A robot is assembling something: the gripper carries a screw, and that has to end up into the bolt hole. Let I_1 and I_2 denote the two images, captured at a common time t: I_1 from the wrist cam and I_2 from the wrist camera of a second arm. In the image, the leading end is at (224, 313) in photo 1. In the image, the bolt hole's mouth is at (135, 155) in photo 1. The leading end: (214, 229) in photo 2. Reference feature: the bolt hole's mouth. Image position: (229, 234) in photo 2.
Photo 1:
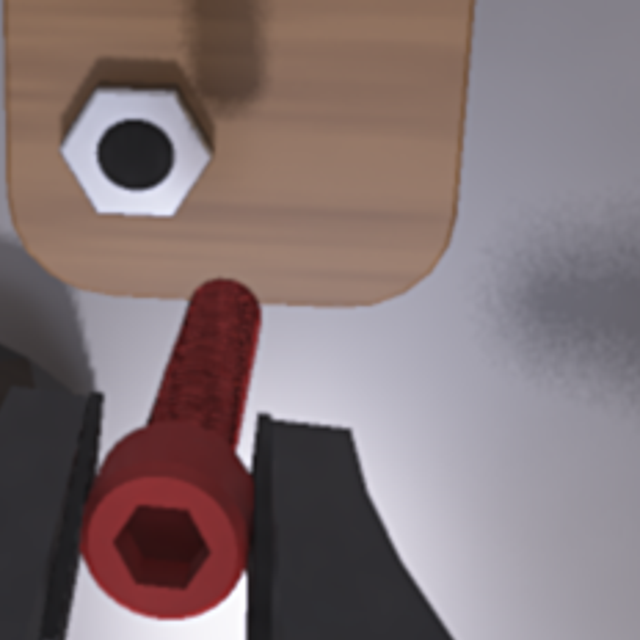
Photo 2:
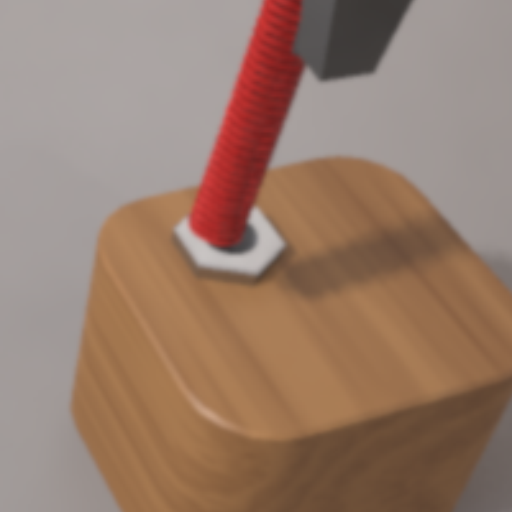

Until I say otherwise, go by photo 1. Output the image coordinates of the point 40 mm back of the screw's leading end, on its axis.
(176, 491)

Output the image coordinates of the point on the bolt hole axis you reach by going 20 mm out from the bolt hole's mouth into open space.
(118, 236)

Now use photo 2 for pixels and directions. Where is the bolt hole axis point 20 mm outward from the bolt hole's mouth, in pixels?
(255, 135)

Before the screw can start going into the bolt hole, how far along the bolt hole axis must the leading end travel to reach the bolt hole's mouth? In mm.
14.1 mm

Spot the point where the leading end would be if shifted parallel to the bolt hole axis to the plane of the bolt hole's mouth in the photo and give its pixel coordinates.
(197, 298)

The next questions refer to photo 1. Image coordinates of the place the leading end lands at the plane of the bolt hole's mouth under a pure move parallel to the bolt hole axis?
(228, 251)

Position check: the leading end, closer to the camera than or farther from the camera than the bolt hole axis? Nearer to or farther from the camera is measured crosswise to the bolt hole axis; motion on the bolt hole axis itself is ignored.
Farther

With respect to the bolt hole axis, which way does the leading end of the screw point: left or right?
Right

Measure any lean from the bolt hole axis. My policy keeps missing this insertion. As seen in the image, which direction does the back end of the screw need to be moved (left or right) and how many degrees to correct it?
Right, 4.7 degrees

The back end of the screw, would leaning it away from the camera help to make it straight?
Yes

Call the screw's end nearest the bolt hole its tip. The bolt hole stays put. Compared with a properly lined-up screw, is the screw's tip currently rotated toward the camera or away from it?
The tip is rotated 8.3° away from the camera.

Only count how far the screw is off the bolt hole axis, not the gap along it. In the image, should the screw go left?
Yes

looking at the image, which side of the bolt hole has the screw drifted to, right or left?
right
